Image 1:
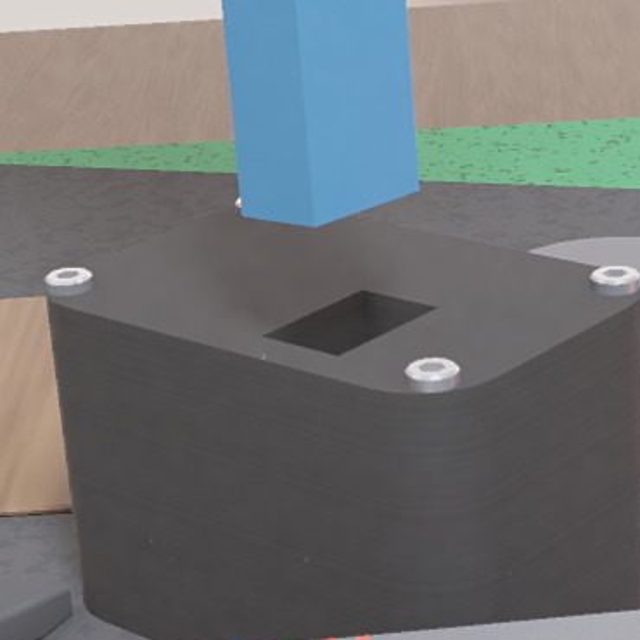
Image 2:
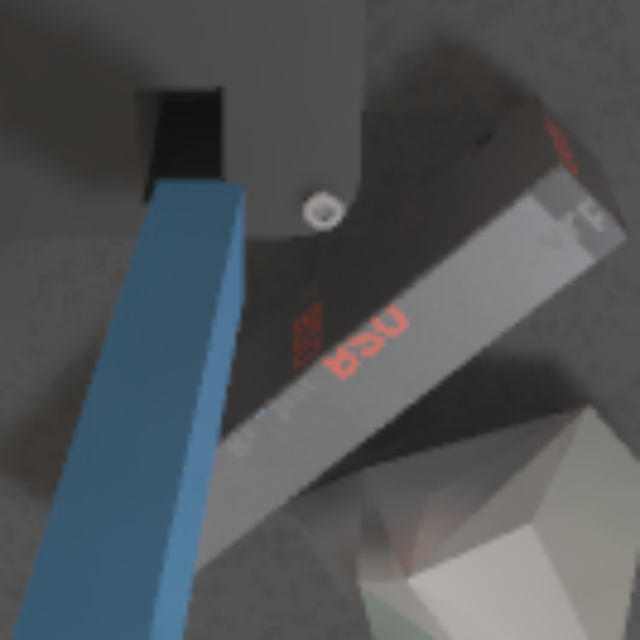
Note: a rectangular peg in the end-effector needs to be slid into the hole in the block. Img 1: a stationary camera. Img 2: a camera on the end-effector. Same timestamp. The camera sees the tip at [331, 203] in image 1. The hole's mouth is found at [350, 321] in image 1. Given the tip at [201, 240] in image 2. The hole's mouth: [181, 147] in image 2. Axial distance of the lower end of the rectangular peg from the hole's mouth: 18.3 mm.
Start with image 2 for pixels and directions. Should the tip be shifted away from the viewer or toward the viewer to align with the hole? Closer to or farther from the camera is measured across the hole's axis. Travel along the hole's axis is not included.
Toward

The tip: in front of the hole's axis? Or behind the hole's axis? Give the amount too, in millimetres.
5.7 mm behind

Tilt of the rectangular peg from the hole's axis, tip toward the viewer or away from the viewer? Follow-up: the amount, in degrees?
2° away

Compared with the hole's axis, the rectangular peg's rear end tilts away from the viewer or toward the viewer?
Toward

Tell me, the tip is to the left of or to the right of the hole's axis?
Right

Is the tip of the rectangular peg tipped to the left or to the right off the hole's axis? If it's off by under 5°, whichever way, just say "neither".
neither

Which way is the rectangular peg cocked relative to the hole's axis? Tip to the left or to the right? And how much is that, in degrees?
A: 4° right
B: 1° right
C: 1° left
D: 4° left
A
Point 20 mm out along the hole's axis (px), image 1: [340, 171]
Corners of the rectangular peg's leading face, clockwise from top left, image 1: [241, 216], [346, 181], [419, 190], [314, 227]
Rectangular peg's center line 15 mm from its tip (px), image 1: [321, 80]
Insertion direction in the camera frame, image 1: [0.08, 0.92, 0.39]
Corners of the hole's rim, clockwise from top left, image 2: [135, 88], [222, 87], [225, 204], [141, 204]
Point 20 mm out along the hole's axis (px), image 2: [171, 207]
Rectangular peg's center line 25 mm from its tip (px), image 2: [180, 326]
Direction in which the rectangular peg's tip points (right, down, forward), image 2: [0.09, -0.68, 0.72]
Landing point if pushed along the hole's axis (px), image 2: [207, 184]
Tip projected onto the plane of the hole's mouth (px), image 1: [340, 343]
